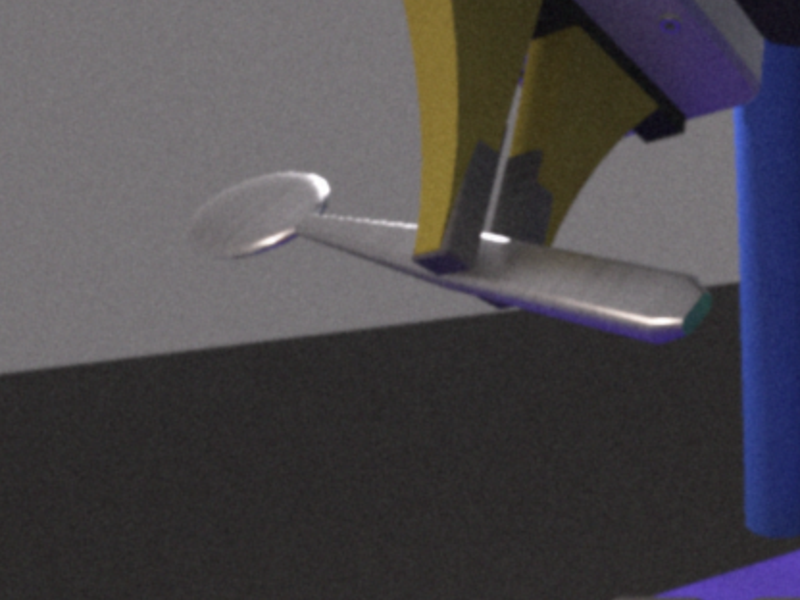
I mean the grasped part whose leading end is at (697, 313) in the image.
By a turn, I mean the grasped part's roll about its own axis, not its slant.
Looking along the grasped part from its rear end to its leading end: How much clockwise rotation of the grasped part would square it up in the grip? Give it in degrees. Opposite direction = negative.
22

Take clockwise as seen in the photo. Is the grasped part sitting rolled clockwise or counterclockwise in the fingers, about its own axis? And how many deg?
22 degrees clockwise

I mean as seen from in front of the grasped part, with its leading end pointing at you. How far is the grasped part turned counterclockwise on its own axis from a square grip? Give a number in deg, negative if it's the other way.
-22
